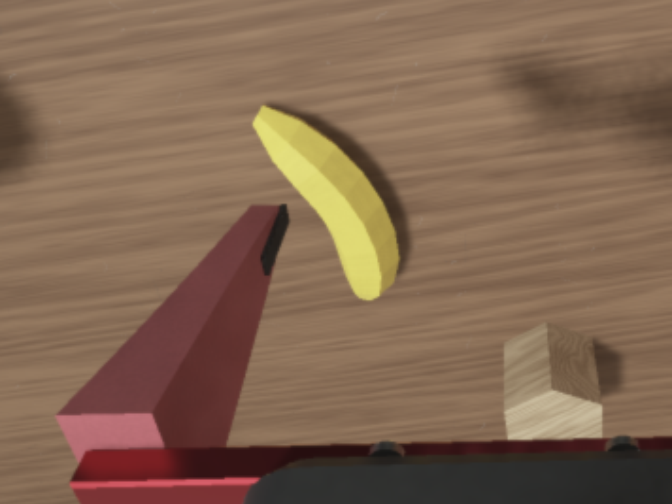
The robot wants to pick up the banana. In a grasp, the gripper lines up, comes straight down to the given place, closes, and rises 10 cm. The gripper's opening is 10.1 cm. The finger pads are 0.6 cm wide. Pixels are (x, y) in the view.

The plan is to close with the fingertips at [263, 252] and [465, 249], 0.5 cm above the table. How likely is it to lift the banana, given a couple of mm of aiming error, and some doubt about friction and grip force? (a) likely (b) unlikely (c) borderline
a
